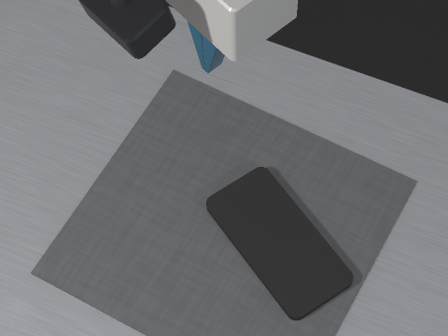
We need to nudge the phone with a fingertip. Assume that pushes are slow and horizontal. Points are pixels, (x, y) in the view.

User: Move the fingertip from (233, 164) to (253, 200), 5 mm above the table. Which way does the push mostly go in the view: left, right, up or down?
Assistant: down

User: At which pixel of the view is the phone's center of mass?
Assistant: (278, 241)

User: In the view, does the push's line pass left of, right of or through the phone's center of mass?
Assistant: Through it

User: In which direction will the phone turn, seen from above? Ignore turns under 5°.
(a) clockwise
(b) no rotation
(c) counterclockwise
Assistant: b
